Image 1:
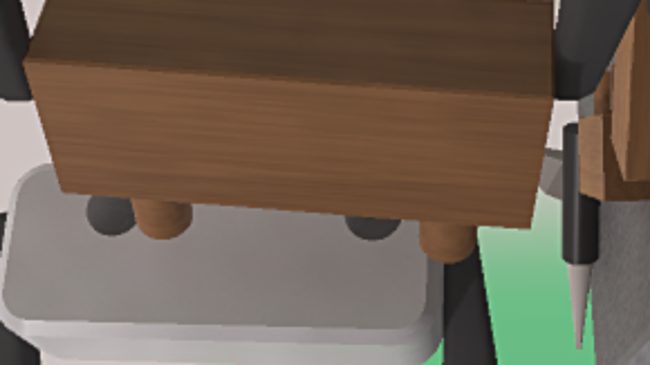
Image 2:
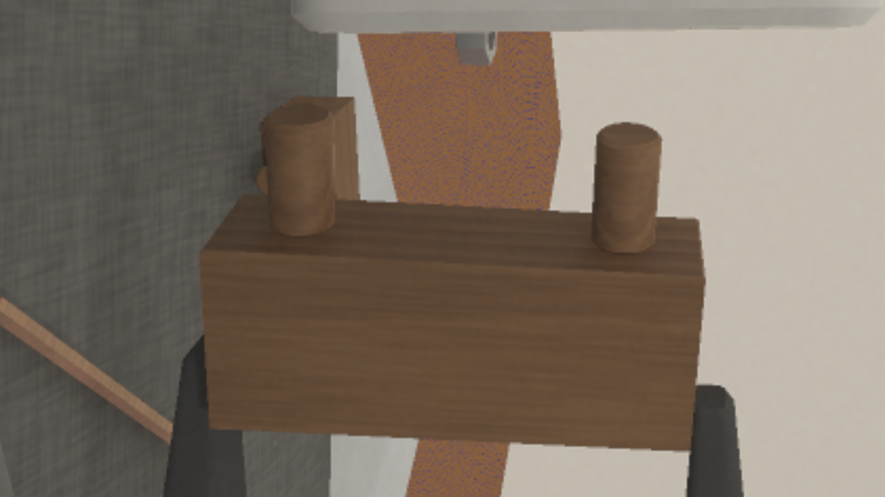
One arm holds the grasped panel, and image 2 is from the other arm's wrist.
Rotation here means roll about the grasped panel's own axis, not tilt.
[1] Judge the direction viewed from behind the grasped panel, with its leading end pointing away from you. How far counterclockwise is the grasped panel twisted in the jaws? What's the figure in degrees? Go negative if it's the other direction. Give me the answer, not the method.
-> -6
